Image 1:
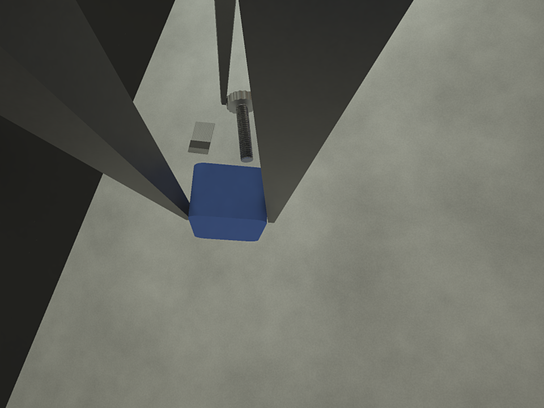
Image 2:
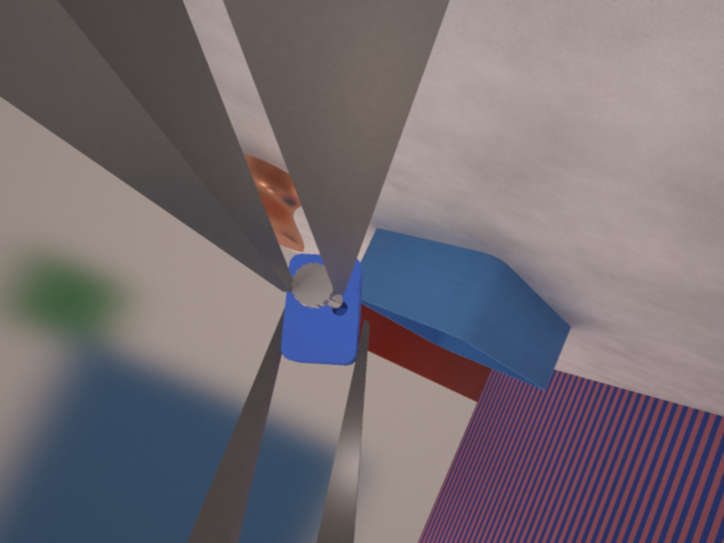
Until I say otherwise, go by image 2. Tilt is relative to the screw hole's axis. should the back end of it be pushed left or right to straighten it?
right
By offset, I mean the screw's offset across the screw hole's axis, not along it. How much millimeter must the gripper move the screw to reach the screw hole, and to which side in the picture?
0.7 mm to the right
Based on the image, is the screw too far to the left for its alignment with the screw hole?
Yes
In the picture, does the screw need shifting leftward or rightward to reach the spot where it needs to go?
It needs shifting rightward.
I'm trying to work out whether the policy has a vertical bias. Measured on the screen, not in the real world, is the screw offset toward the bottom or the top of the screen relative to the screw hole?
Top
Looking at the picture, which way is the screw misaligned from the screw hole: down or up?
Up
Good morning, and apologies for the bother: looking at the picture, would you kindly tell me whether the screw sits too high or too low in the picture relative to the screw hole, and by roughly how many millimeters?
Too high, by 1.0 mm
